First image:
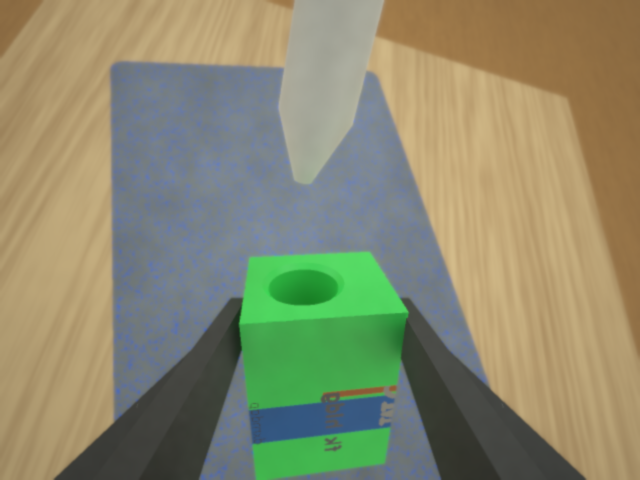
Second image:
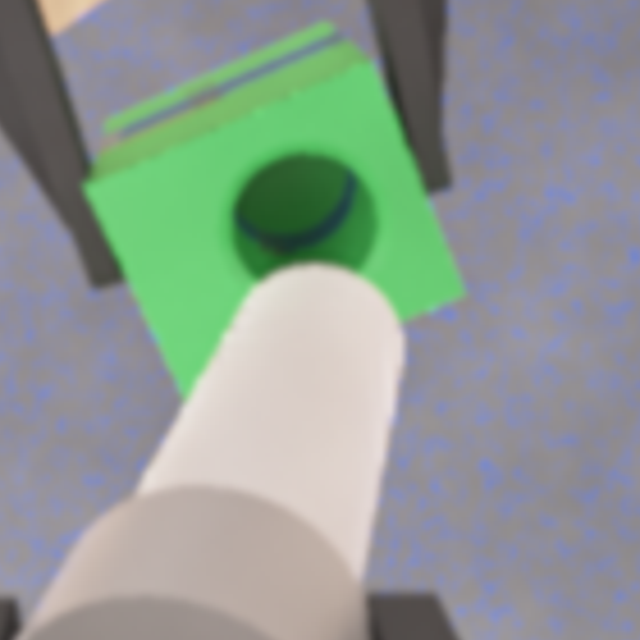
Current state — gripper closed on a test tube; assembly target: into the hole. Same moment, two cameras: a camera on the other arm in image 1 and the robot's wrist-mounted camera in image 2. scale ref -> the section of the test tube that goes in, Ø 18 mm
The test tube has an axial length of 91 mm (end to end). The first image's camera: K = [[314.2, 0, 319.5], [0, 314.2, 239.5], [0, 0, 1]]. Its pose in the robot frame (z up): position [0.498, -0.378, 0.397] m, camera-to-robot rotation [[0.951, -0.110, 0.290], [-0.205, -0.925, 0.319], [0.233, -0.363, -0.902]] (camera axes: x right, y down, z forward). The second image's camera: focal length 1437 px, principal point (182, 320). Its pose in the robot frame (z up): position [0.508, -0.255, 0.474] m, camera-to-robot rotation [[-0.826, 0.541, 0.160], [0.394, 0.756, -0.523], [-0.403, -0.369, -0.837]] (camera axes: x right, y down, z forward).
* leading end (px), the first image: (302, 181)
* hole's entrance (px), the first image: (303, 281)
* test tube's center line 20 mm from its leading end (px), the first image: (319, 98)
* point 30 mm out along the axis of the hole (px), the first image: (303, 178)
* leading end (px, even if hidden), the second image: (333, 303)
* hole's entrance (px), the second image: (305, 228)
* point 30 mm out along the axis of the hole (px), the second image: (326, 286)
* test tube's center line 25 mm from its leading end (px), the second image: (306, 375)
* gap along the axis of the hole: 28.6 mm
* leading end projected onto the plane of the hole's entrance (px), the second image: (311, 245)
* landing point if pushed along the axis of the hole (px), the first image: (303, 277)

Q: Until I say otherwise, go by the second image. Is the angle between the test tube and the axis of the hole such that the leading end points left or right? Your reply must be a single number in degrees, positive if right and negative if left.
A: 11.8

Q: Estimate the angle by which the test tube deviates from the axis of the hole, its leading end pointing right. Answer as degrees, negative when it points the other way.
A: 11.8

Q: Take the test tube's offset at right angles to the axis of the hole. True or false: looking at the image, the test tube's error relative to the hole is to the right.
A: True

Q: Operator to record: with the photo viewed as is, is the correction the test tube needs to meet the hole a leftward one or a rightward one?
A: Leftward

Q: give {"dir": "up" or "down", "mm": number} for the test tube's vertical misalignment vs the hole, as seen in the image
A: {"dir": "down", "mm": 2.4}

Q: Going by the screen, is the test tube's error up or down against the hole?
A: The error is down on the screen.

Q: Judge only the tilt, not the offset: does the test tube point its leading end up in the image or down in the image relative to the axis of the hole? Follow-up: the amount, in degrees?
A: up, 1.3 deg

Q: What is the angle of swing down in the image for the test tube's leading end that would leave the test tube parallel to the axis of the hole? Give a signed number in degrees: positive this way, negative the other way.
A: 1.3

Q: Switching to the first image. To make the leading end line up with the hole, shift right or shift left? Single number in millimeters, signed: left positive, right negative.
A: -0.1
